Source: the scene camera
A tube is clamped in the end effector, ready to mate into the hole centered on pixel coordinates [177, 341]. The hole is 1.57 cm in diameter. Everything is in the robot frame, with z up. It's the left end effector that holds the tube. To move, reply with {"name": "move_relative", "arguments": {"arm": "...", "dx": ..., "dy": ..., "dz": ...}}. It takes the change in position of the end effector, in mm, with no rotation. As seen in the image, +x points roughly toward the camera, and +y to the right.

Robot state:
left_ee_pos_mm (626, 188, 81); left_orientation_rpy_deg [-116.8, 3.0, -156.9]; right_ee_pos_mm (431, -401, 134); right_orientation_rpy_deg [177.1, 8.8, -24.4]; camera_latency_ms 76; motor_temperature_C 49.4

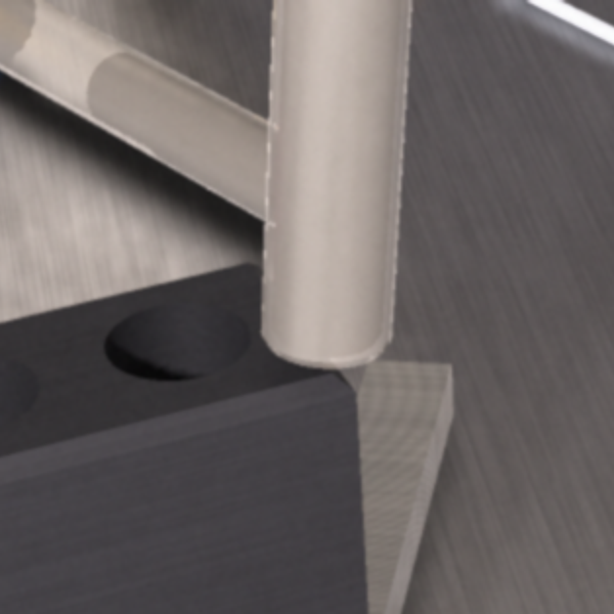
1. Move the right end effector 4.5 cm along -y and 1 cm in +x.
{"name": "move_relative", "arguments": {"arm": "right", "dx": 10, "dy": -45, "dz": 0}}

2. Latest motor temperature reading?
49.4 C

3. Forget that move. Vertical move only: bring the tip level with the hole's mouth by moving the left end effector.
{"name": "move_relative", "arguments": {"arm": "left", "dx": 0, "dy": 0, "dz": -2}}
